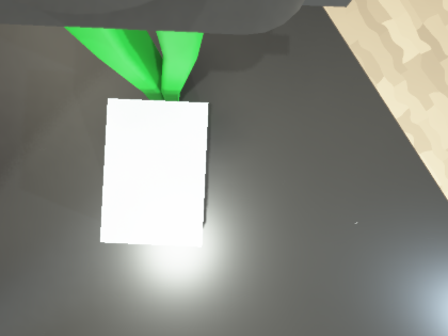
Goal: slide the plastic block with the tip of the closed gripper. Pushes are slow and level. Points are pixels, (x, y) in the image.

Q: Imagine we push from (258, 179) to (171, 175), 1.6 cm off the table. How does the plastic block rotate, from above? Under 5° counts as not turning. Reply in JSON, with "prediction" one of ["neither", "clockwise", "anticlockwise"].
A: {"prediction": "neither"}
